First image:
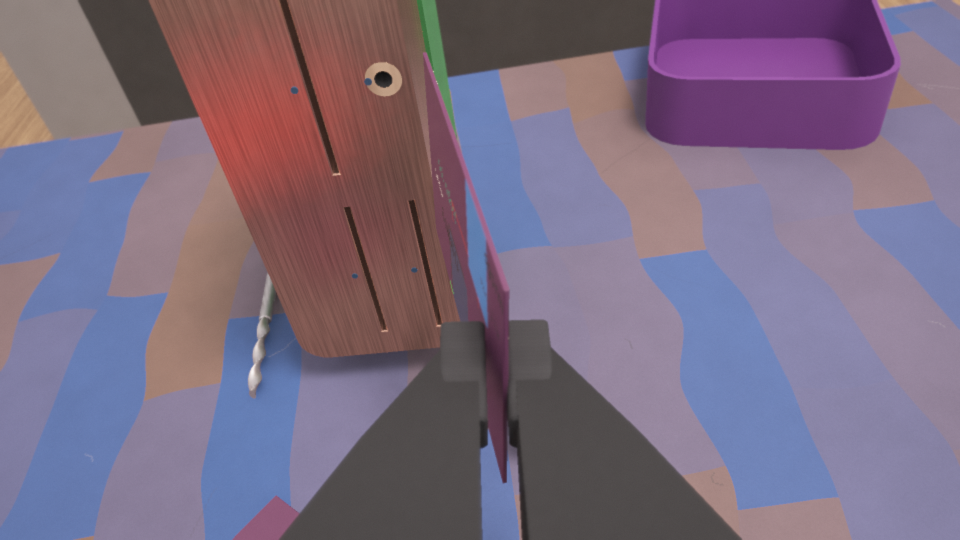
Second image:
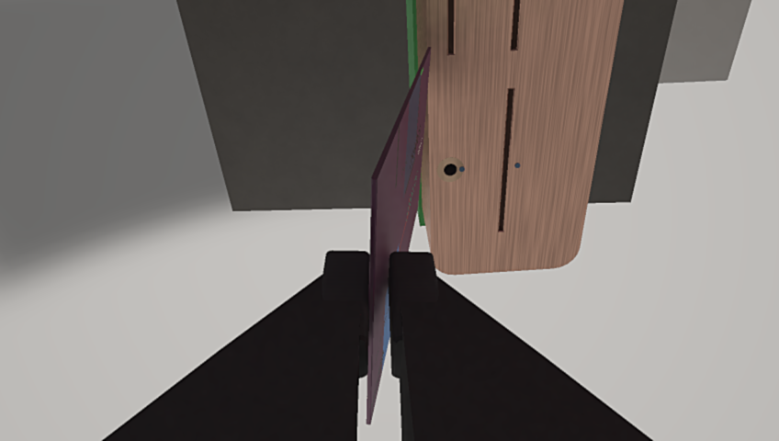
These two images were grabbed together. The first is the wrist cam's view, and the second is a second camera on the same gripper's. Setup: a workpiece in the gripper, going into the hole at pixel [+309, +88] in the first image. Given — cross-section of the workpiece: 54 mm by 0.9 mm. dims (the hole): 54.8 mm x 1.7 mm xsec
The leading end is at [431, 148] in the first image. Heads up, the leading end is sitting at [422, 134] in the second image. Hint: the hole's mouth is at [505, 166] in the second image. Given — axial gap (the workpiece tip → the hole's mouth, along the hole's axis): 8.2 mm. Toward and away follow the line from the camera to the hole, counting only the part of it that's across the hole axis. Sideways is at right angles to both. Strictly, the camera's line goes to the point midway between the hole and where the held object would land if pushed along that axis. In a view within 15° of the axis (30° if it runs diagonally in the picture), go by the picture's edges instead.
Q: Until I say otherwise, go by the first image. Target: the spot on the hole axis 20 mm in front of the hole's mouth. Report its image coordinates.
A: [296, 128]
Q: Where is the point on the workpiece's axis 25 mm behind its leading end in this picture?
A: [447, 202]
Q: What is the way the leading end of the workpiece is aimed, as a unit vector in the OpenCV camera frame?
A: [-0.20, -0.65, 0.73]
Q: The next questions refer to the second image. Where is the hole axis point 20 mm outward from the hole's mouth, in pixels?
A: [521, 192]
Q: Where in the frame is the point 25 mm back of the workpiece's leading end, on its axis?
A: [413, 167]
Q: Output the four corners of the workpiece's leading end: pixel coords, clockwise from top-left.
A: [427, 51], [430, 51], [418, 203], [415, 203]
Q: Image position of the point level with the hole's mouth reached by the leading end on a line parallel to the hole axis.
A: [420, 125]
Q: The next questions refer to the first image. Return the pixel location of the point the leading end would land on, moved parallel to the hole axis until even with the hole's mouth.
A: [432, 132]
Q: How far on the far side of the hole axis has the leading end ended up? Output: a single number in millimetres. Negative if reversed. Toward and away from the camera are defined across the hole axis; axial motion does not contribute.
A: 5.1
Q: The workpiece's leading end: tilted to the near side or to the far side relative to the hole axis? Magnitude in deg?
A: 3.8 degrees to the far side
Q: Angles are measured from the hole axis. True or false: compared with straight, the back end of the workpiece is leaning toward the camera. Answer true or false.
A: true
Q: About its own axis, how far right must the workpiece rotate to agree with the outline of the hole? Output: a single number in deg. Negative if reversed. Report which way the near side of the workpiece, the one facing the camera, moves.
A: -5.7
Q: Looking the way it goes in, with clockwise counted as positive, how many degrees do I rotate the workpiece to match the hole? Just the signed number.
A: -5.7
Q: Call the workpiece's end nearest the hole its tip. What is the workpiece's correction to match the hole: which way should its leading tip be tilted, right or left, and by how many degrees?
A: Right, 10.0 degrees
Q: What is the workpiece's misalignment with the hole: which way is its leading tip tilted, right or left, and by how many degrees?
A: Left, 10.0 degrees
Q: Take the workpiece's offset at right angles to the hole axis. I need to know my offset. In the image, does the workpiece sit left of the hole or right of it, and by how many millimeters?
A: Right of it, 34.0 mm
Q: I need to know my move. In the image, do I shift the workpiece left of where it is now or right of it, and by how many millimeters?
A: Left of it, 34.0 mm
